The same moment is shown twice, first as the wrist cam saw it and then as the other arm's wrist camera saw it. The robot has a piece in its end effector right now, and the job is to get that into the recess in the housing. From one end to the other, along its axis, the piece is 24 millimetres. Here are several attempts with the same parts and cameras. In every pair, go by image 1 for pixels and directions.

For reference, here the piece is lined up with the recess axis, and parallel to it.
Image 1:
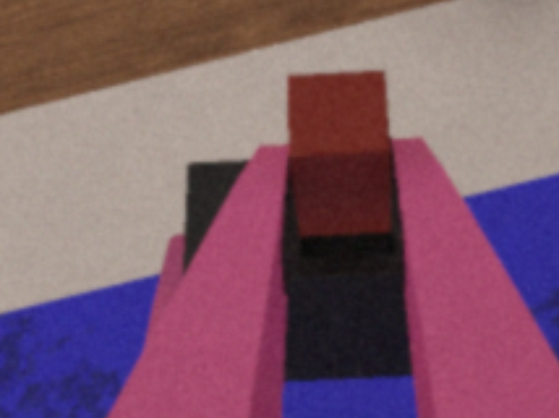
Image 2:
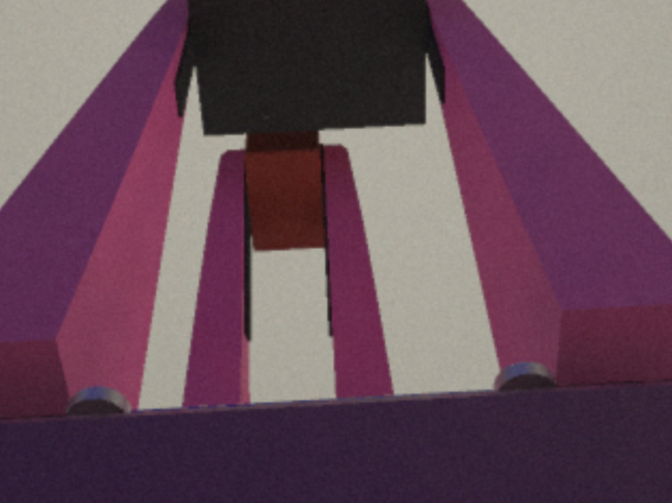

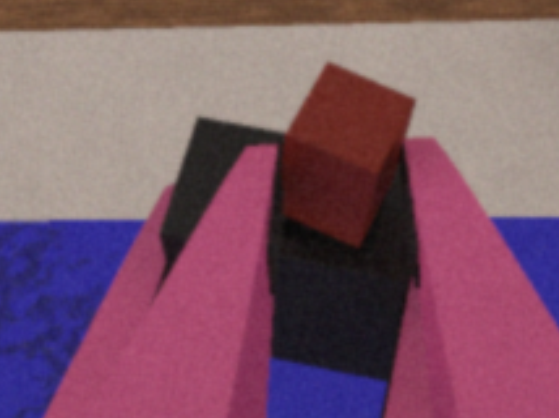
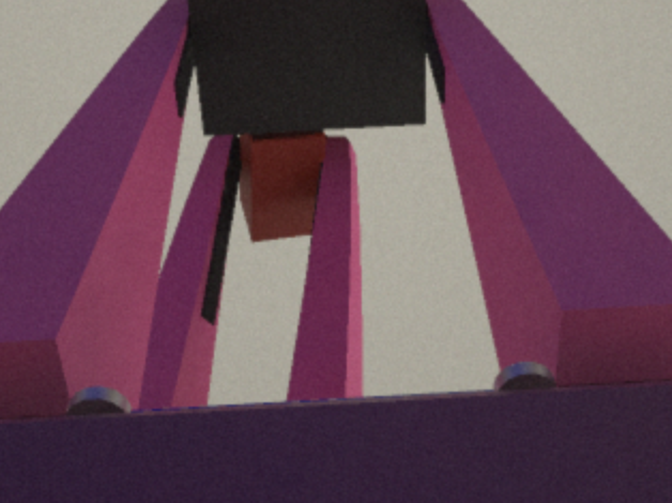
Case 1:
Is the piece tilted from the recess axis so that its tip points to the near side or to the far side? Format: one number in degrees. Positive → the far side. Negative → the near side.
+1
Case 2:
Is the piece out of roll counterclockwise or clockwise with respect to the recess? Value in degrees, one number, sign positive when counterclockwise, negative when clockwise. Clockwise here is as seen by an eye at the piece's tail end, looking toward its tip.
-13
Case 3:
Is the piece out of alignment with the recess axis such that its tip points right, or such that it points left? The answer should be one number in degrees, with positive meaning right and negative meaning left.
-4
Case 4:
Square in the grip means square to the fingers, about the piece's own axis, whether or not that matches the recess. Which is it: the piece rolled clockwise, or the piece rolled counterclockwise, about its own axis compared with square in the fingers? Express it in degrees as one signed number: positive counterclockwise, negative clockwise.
-26
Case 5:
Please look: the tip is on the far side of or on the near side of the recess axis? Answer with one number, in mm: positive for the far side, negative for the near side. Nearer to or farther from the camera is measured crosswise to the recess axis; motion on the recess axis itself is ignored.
-0.1
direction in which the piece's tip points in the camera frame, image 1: [-0.10, 0.49, 0.87]

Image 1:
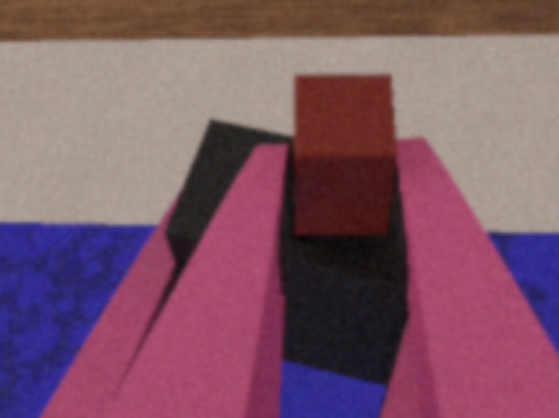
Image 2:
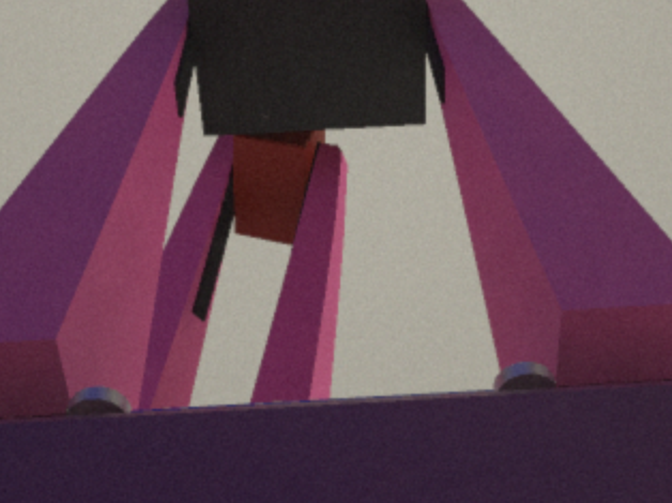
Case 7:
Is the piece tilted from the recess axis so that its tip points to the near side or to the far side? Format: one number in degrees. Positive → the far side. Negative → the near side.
+2
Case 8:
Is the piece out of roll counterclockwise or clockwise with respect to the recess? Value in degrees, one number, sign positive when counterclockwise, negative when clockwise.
+18
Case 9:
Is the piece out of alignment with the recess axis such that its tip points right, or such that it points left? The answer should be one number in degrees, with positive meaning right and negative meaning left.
-4
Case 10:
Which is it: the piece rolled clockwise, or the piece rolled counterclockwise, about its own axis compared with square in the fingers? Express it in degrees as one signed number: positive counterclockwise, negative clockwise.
0
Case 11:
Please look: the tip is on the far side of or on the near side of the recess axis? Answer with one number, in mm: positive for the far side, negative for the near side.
0.0
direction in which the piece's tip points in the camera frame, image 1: [-0.02, 0.49, 0.87]

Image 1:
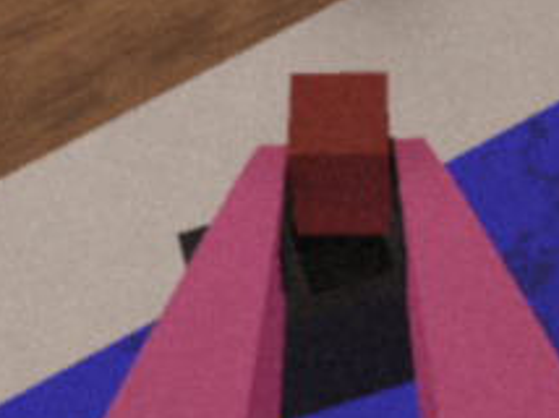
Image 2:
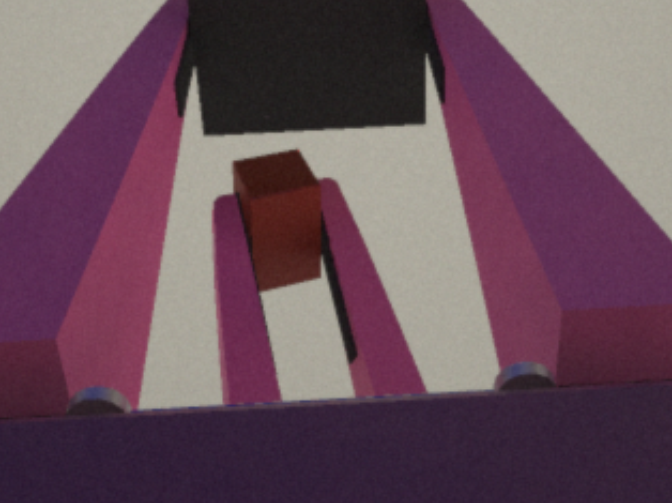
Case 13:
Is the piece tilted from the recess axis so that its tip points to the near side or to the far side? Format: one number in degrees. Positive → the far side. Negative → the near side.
0
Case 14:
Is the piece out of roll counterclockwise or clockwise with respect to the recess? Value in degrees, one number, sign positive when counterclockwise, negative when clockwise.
-18
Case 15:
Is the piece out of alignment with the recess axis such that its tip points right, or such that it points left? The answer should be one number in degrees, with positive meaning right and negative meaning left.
-3
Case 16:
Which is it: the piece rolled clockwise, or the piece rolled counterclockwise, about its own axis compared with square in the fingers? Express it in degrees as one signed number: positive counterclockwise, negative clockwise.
-3
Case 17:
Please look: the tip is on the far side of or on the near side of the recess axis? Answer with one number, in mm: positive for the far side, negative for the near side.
+0.3
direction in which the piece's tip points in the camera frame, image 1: [0.05, 0.51, 0.86]

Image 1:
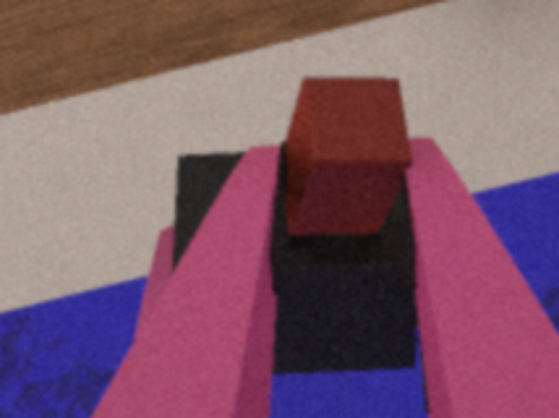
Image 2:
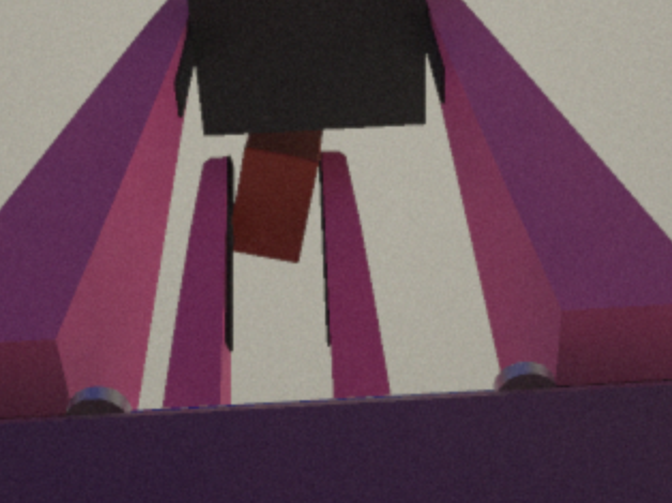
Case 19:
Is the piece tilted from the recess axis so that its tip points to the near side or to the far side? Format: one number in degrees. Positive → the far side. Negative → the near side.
+4
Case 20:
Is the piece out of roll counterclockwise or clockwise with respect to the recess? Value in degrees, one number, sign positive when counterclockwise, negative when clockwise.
+5
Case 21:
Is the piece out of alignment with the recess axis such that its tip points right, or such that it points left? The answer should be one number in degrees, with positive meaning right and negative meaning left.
-13
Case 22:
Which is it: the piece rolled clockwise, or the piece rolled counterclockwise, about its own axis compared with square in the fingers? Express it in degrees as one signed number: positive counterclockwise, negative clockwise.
+5
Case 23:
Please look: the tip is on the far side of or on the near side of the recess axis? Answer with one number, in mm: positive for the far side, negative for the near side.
-1.5
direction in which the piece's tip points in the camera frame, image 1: [-0.18, 0.46, 0.87]
